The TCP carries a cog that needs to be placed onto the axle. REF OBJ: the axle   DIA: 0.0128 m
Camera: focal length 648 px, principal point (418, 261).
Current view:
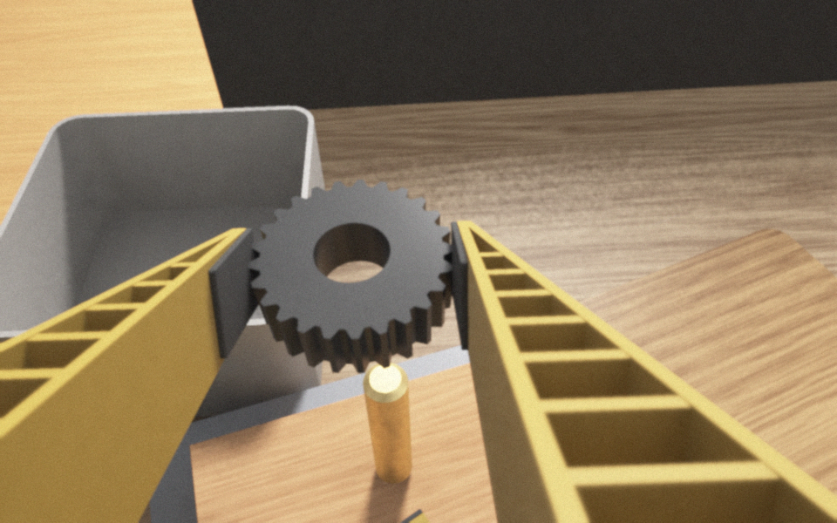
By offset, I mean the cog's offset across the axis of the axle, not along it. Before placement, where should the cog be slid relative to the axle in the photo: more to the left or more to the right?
It should be slid more to the right.

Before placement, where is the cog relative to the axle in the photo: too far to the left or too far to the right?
It's too far to the left.

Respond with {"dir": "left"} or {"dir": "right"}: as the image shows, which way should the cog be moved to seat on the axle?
{"dir": "right"}

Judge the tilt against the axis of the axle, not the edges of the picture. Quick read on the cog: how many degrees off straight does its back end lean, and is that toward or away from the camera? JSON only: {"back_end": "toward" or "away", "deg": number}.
{"back_end": "toward", "deg": 1.9}
